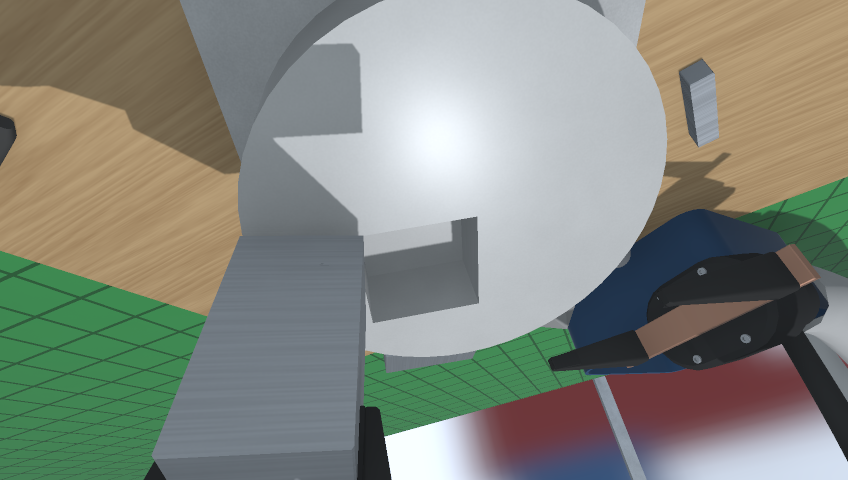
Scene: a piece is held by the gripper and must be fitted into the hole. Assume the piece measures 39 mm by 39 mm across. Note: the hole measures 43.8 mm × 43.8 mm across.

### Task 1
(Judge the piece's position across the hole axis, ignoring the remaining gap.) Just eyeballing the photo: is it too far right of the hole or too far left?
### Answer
It's too far left.
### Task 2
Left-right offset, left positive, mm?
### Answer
41 mm
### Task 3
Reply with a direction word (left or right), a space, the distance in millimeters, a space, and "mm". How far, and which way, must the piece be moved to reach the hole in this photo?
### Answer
right 41 mm
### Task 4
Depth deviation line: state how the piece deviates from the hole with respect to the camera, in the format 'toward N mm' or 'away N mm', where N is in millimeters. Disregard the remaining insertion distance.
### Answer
toward 7 mm
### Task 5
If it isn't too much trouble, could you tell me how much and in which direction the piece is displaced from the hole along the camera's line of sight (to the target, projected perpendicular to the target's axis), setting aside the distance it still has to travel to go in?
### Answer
7 mm toward the camera
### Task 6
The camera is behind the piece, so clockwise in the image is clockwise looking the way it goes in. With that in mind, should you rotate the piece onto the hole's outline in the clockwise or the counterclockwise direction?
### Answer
Rotate it in the counterclockwise direction.
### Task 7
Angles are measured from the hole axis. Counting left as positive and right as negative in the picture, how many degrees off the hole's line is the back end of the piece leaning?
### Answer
5°
